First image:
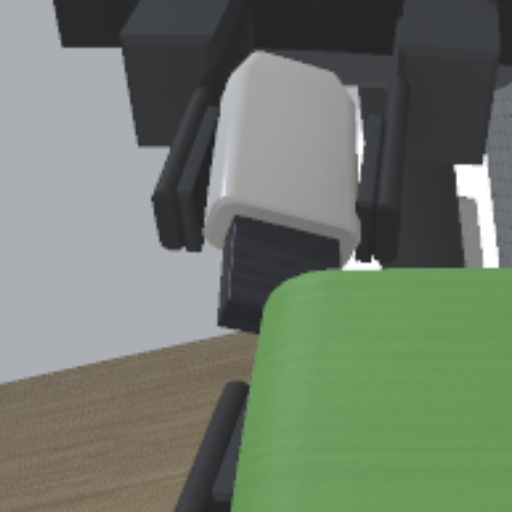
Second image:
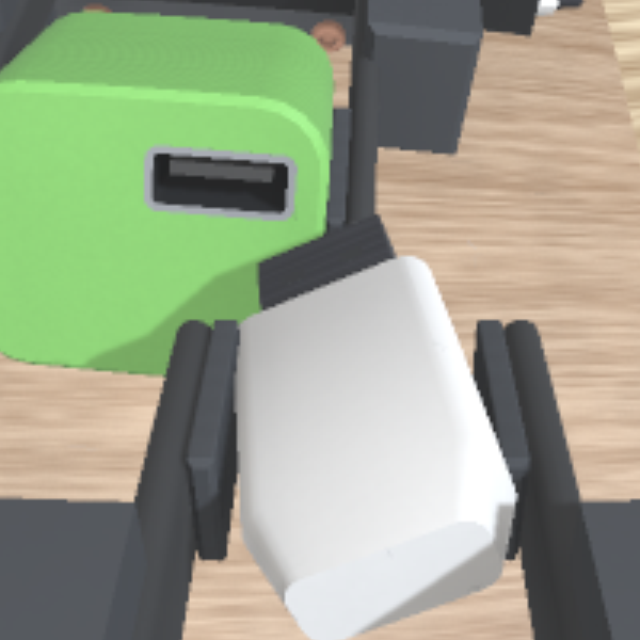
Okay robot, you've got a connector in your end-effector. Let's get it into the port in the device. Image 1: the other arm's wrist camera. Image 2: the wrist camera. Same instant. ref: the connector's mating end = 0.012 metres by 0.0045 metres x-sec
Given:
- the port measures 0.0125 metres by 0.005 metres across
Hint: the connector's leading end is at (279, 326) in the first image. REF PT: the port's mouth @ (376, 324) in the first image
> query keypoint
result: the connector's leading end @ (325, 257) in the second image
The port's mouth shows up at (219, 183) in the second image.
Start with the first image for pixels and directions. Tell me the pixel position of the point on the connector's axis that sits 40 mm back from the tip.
(289, 87)
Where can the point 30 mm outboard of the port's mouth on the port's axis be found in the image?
(394, 119)
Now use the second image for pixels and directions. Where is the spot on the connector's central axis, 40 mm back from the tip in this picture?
(389, 562)
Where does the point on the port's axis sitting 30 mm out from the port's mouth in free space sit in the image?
(170, 354)
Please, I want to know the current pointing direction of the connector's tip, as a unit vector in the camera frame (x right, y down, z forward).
[-0.11, -0.49, 0.86]
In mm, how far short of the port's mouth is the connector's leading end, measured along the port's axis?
3.6 mm
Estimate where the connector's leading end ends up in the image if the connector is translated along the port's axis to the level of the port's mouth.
(326, 240)
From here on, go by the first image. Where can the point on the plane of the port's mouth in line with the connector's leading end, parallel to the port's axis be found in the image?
(274, 355)
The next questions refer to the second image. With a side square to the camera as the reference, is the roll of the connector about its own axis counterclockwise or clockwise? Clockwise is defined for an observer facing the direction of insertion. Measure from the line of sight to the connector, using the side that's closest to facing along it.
Counterclockwise
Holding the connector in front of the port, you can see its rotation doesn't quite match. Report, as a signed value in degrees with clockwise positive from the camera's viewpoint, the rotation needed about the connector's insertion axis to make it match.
+27 degrees
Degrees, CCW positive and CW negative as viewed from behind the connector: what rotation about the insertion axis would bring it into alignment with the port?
-27°
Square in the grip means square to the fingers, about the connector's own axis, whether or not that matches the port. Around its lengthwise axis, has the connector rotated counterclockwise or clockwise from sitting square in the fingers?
Counterclockwise
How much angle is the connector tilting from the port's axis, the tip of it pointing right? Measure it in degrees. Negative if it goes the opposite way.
-7
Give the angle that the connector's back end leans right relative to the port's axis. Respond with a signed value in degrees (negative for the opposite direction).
7
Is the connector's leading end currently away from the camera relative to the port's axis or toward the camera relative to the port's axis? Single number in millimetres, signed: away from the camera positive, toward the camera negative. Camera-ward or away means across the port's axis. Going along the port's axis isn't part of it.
4.0
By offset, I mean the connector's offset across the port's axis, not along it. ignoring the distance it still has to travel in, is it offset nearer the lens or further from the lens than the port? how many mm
further from the lens, 4.0 mm
